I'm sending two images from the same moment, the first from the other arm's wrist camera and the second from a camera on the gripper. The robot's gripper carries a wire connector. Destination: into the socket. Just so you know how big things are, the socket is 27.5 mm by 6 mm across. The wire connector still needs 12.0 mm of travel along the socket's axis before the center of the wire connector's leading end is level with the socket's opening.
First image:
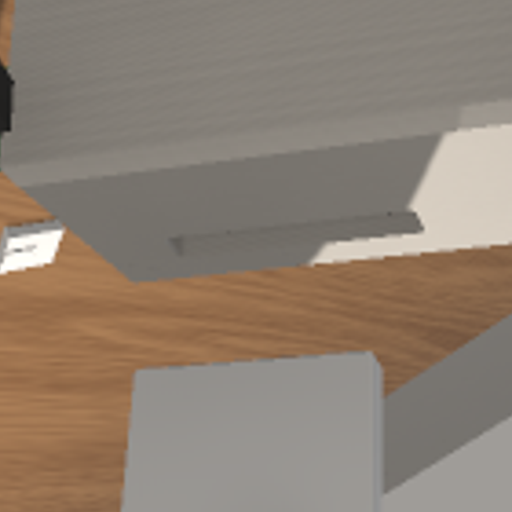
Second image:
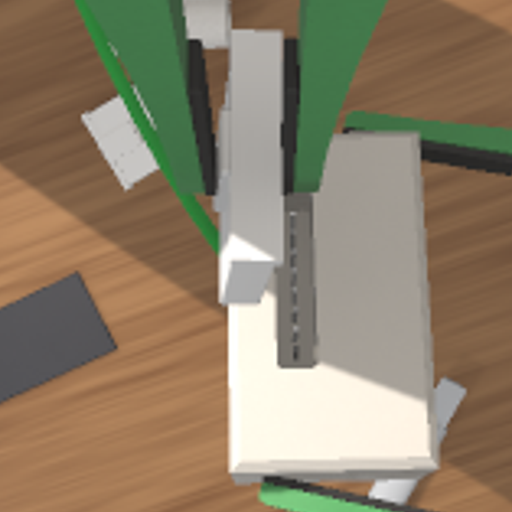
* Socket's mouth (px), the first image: [293, 235]
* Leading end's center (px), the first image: [257, 368]
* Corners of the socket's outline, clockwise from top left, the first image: [161, 238], [415, 209], [425, 232], [182, 258]
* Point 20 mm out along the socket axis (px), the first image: [292, 419]
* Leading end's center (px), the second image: [240, 211]
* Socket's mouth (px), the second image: [295, 277]
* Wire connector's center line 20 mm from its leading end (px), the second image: [253, 156]
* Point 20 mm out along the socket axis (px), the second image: [298, 235]
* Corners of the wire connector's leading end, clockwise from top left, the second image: [221, 120], [260, 121], [260, 306], [219, 305]
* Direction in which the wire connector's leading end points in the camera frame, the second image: [-0.11, 0.23, 0.97]
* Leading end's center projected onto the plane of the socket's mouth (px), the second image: [242, 237]
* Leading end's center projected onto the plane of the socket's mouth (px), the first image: [258, 267]
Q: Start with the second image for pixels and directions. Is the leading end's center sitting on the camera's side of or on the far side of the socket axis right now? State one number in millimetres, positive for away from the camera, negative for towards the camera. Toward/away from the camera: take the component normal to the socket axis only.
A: 6.2
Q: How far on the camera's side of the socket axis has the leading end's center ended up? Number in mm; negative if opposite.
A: -6.2
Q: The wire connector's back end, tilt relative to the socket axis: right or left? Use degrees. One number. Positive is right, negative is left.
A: 6
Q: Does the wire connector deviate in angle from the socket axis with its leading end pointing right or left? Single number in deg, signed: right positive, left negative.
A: -6
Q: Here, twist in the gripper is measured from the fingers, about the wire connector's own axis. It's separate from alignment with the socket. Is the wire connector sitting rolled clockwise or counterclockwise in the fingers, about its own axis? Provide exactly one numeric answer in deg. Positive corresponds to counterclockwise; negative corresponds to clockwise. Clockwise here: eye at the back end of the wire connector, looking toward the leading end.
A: -1
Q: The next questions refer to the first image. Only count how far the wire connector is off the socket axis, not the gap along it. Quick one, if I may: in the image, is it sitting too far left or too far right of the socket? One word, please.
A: left
